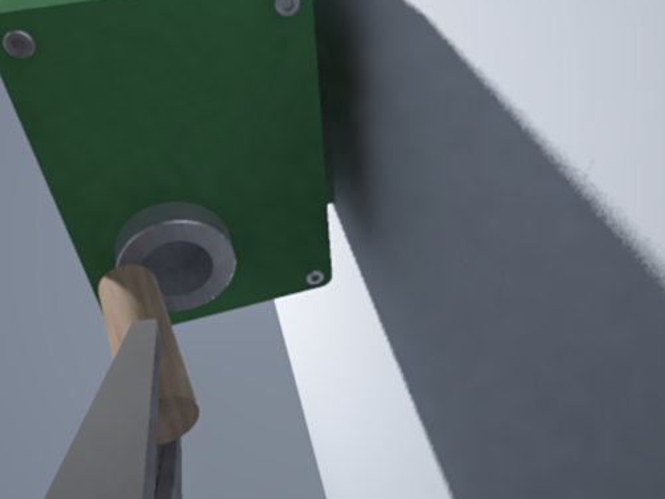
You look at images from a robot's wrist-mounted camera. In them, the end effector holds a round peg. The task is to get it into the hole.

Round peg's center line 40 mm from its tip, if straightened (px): (137, 427)
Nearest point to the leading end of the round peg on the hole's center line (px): (178, 271)

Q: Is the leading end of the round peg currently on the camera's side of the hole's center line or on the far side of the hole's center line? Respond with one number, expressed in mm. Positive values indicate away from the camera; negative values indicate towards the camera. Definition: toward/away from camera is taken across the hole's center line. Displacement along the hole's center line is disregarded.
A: 2.8

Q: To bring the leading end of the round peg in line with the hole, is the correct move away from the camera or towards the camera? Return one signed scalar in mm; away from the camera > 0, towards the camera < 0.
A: -2.8
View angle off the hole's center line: 39°
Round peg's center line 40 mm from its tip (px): (163, 417)
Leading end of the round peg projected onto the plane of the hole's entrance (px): (127, 284)
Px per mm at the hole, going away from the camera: 3.3

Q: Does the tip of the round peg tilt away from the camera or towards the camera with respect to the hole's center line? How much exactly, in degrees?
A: Away, 1°

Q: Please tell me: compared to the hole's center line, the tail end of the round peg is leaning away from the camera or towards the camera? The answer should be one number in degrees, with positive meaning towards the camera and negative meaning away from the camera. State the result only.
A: 1

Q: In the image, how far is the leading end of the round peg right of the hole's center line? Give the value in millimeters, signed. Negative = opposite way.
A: -11.6

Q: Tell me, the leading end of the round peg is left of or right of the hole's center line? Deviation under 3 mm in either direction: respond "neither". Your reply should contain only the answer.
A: Left
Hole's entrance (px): (177, 269)
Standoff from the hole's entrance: 0.9 mm
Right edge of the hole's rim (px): (213, 265)

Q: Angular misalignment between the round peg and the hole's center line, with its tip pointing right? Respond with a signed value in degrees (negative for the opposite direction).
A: -7
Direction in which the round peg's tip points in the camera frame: [-0.42, -0.56, 0.72]
